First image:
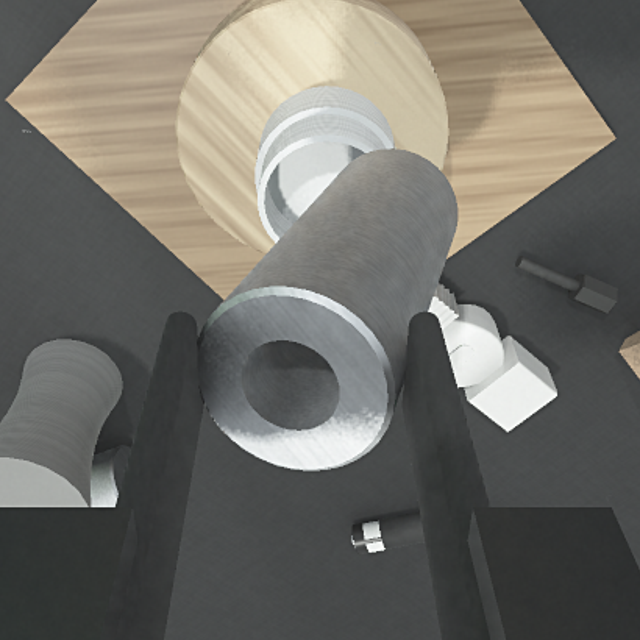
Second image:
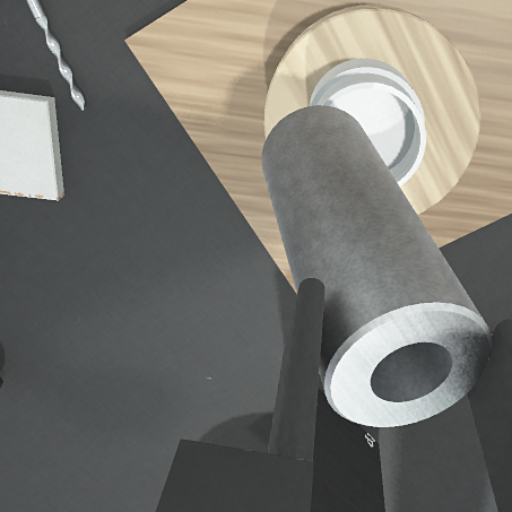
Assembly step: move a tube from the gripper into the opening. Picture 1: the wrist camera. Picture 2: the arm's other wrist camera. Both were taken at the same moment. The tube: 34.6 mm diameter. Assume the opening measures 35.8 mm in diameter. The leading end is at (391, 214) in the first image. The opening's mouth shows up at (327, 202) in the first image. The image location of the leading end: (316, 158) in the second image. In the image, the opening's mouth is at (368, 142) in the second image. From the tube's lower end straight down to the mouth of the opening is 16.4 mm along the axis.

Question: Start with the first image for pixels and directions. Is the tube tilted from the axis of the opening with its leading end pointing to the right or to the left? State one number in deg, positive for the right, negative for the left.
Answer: 14
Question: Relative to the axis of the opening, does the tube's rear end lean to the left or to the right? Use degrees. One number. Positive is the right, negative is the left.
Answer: -14
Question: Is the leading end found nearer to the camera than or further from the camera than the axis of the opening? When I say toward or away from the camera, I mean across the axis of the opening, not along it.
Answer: Nearer
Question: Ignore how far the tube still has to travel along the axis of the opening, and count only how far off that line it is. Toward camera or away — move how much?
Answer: 2 mm away from the camera.
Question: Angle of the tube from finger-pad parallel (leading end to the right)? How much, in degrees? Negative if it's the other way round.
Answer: 16
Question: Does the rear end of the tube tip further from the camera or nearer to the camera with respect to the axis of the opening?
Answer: Nearer
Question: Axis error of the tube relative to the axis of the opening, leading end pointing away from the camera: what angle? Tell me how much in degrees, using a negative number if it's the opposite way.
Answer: 8
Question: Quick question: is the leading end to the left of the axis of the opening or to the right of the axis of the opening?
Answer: Right
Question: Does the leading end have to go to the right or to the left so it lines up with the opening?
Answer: Left
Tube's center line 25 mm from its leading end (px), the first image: (372, 246)
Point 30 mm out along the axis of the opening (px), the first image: (327, 252)
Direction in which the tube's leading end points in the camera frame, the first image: [0.28, -0.43, 0.86]
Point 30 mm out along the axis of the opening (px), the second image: (373, 171)
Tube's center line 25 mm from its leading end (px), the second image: (334, 198)
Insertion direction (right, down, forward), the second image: [-0.02, -0.48, 0.88]
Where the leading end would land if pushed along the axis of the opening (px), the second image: (317, 143)
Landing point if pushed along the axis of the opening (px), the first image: (387, 188)
